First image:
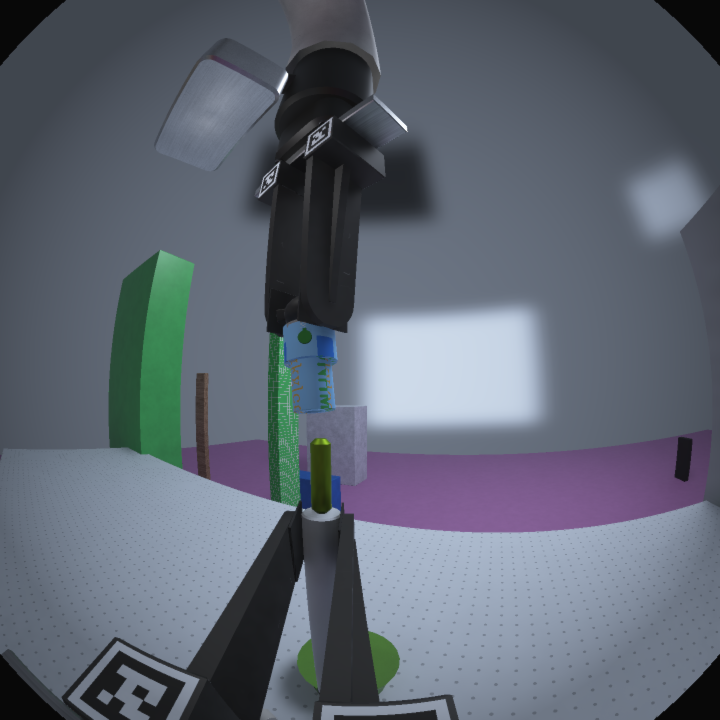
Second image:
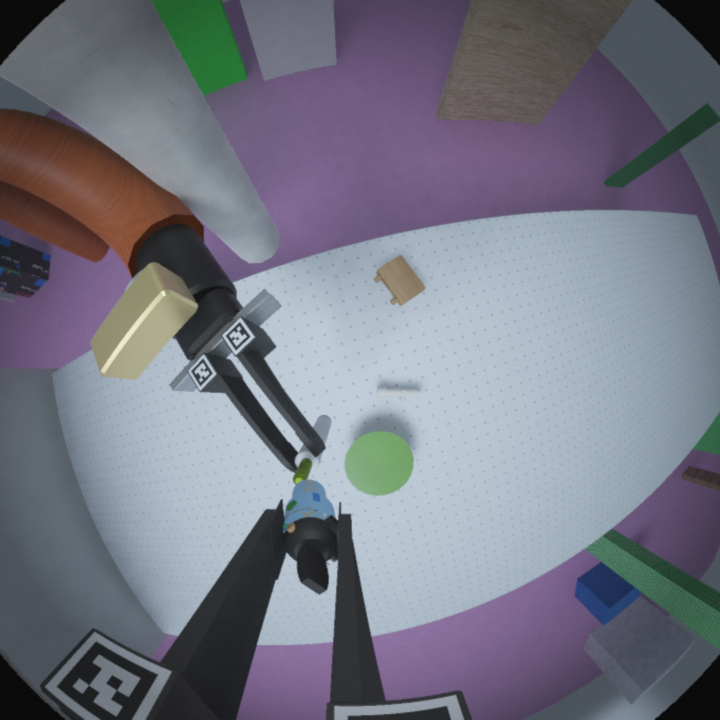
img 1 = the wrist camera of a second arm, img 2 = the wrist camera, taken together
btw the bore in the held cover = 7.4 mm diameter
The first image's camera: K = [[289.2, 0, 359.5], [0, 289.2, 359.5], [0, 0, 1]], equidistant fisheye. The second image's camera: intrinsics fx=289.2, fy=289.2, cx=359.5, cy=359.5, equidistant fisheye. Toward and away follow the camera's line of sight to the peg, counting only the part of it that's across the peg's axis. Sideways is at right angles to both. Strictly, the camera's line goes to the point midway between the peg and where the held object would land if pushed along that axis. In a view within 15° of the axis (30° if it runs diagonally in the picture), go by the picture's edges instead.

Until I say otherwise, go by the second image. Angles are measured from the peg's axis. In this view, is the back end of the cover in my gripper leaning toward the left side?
No
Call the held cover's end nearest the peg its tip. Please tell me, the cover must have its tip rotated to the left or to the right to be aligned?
To the right.
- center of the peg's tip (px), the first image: (320, 438)
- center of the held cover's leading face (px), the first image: (314, 411)
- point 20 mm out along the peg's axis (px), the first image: (321, 377)
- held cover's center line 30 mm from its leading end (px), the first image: (308, 329)
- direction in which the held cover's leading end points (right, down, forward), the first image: [0.11, 0.96, -0.25]
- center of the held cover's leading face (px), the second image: (309, 494)
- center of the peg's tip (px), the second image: (299, 481)
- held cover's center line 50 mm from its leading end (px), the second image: (312, 567)
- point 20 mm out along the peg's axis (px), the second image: (290, 500)
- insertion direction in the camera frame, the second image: [-0.03, 0.00, 1.00]
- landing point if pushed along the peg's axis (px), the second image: (311, 486)
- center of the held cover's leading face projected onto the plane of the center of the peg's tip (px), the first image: (314, 436)
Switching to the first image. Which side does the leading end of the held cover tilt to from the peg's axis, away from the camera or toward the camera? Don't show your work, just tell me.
toward
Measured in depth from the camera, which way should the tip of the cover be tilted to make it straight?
Away from the camera
